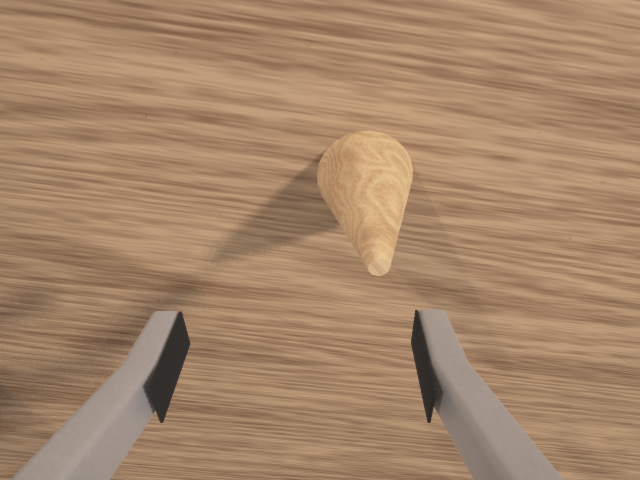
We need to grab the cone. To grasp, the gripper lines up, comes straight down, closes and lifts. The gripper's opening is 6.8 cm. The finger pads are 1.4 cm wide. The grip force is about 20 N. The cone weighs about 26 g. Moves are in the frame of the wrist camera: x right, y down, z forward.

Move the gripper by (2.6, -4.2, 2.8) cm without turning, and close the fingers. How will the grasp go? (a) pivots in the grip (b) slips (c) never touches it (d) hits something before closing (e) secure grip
b

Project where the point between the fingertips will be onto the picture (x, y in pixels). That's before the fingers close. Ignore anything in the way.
(373, 195)
